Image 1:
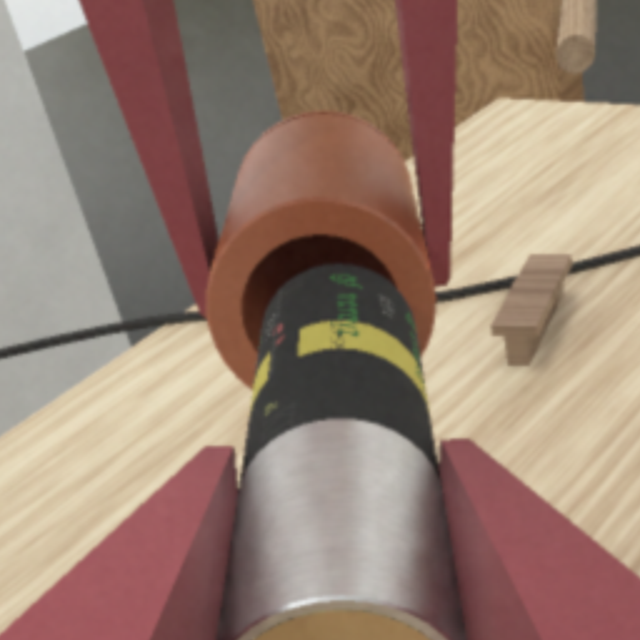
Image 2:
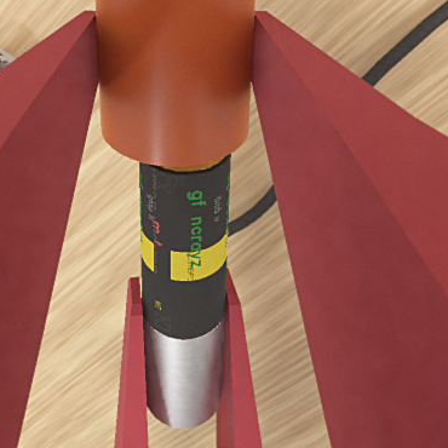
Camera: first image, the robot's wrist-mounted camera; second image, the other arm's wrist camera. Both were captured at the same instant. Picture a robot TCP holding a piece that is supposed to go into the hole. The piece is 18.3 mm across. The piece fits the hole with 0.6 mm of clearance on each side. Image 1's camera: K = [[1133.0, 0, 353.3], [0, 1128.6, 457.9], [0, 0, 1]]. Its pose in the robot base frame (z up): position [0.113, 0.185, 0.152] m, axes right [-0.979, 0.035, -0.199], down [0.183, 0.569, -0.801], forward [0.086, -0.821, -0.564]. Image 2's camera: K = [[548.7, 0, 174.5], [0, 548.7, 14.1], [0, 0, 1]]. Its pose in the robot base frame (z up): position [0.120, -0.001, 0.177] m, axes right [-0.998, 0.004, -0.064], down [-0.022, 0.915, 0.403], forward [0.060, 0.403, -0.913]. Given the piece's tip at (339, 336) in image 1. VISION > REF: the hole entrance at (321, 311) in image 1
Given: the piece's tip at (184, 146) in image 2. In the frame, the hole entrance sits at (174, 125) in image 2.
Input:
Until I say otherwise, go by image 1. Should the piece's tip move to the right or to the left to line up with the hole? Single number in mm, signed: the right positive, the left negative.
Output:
-2.2

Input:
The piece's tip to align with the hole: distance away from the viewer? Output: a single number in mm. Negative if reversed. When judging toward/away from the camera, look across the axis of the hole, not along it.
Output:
-1.1

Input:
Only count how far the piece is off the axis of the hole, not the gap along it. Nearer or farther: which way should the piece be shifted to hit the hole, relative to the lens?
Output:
Nearer
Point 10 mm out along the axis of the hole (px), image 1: (320, 343)
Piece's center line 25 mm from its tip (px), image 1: (339, 435)
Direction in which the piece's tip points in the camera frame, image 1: [-0.01, -0.49, 0.87]
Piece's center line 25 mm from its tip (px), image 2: (184, 250)
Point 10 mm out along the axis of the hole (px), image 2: (174, 170)
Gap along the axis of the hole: 5.4 mm
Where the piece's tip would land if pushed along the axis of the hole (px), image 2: (185, 122)
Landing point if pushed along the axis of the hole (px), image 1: (339, 319)
